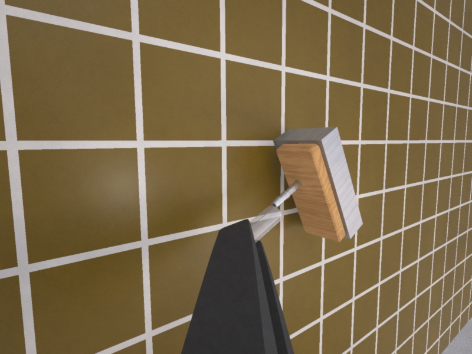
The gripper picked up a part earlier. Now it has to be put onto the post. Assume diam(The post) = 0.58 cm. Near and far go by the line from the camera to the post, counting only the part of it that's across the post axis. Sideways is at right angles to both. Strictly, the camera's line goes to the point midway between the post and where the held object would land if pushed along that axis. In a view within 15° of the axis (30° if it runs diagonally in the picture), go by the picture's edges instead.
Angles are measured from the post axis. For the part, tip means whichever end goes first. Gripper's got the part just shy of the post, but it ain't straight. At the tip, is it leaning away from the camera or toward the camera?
Away

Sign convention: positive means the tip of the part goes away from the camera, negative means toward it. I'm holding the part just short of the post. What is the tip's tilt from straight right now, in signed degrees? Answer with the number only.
10

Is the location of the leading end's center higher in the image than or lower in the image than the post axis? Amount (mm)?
3.9 mm lower

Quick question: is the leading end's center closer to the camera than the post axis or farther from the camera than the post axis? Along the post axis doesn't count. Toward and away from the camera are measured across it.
closer

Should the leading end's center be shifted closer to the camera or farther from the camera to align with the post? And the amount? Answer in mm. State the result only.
3.3 mm farther

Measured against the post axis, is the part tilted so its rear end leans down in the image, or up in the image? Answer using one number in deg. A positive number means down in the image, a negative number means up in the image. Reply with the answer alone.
-2
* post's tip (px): (274, 205)
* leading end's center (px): (274, 213)
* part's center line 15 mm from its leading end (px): (260, 225)
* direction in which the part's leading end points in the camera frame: [0.67, -0.42, 0.62]

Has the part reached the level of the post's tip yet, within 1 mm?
no
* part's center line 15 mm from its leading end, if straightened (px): (258, 227)
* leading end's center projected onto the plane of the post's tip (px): (280, 208)
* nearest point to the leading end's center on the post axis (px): (268, 210)
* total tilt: 10 degrees
